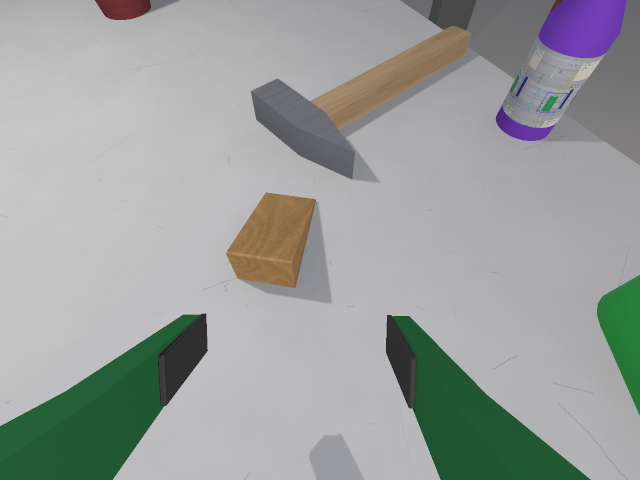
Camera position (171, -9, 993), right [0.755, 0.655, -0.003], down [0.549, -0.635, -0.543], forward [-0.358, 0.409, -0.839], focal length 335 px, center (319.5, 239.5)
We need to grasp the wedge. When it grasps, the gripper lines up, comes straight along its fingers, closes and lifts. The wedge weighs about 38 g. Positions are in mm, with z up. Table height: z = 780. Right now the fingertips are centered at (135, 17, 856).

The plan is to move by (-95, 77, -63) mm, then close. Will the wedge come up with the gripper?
Yes.

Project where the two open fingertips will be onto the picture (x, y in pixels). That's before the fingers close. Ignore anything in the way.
(231, 203) and (328, 203)

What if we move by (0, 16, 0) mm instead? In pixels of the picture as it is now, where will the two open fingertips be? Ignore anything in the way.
(236, 304) and (407, 305)

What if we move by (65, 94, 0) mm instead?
(460, 270) and (622, 272)

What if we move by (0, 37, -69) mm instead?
(285, 322) and (402, 323)

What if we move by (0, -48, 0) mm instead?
(99, 433) and (307, 435)

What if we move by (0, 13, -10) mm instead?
(235, 318) and (398, 319)

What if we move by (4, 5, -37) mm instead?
(241, 351) and (386, 352)

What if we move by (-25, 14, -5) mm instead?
(201, 278) and (358, 280)
